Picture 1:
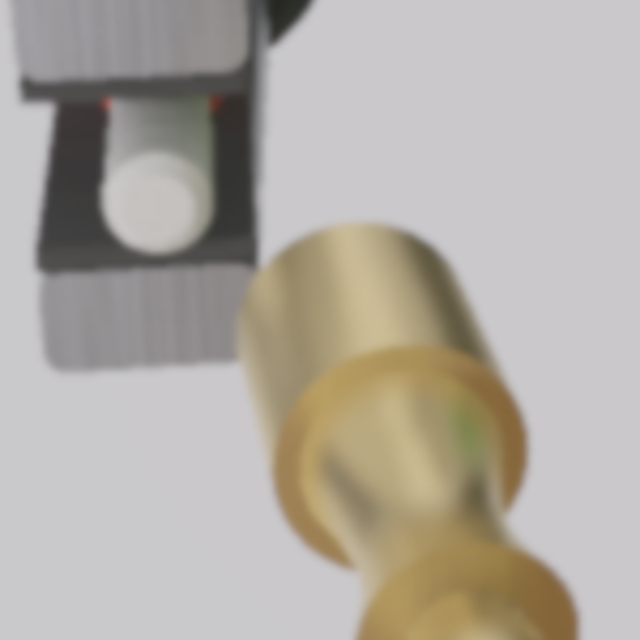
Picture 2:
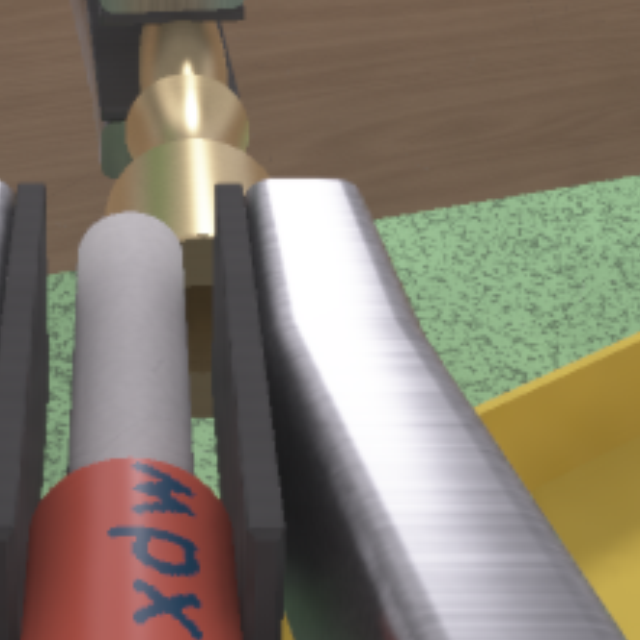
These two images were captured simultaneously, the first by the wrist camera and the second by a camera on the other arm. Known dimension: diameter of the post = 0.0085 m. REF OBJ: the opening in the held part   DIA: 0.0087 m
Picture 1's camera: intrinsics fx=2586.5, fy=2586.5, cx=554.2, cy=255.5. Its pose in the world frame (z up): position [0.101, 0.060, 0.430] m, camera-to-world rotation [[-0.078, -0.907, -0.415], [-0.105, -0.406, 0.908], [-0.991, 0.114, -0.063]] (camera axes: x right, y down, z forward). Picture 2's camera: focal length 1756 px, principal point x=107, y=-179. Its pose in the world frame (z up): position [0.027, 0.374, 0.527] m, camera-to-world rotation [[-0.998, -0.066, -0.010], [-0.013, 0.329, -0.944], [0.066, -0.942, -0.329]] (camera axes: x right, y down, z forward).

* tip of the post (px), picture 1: x=158, y=209
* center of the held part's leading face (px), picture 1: x=353, y=328
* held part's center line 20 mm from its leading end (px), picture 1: x=397, y=449
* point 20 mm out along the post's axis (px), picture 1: x=155, y=316
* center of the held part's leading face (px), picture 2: x=202, y=329
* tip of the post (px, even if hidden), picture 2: x=130, y=249
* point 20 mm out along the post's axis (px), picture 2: x=129, y=133
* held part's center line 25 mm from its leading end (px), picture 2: x=193, y=209
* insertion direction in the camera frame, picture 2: [-0.01, 0.31, -0.95]
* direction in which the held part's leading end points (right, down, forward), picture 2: [-0.01, 0.21, -0.98]
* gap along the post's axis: 10.4 mm
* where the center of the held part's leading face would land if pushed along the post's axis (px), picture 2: x=207, y=401
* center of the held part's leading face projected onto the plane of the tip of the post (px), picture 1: x=346, y=273
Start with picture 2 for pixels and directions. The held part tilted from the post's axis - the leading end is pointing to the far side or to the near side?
near side
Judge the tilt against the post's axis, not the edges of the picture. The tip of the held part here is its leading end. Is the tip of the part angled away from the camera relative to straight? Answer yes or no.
no
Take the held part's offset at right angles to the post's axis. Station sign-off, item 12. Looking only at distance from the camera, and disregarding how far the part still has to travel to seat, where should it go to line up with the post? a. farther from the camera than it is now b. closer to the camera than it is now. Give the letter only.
b
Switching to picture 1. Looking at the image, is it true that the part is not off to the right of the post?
No
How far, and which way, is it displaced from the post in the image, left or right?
14.6 mm right
